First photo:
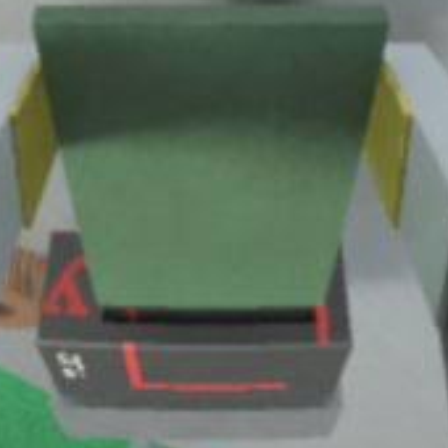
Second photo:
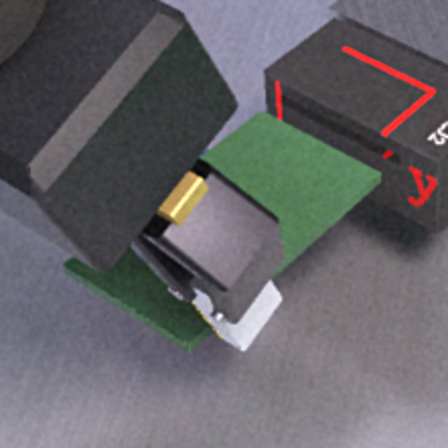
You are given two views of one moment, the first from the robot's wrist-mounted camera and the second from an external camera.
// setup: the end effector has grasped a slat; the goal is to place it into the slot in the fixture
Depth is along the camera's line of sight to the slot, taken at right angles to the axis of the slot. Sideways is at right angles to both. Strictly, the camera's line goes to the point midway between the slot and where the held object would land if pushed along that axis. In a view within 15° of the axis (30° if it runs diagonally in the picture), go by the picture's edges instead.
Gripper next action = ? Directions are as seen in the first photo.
It's lined up and straight, so slide it straight in.
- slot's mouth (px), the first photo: [209, 317]
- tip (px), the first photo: [210, 299]
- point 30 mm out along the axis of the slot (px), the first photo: [209, 256]
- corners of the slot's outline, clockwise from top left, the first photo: [102, 307], [317, 307], [318, 323], [101, 323]
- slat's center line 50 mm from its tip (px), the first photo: [210, 171]
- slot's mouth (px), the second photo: [339, 129]
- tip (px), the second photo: [320, 144]
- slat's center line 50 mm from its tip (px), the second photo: [214, 232]
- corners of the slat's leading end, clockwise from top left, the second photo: [261, 109], [381, 172], [381, 181], [261, 118]
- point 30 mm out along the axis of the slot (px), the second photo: [279, 179]
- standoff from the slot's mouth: 10 mm
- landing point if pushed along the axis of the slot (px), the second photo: [338, 129]
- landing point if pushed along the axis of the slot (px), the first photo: [210, 317]
